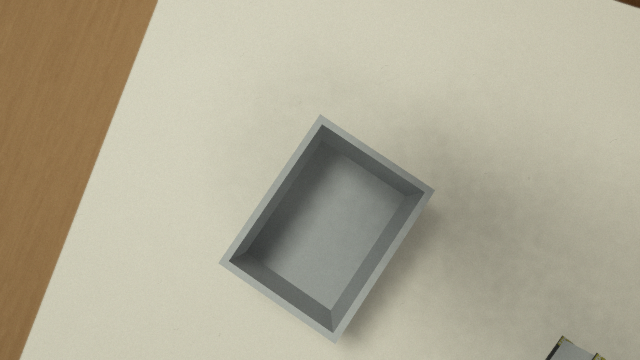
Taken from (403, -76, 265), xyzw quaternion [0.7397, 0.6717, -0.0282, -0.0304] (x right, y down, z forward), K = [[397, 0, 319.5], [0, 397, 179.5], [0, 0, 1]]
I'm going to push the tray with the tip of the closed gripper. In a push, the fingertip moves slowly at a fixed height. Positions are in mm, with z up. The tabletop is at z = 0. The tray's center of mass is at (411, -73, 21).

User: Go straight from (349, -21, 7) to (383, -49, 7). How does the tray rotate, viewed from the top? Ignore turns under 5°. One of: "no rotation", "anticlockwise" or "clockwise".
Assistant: no rotation
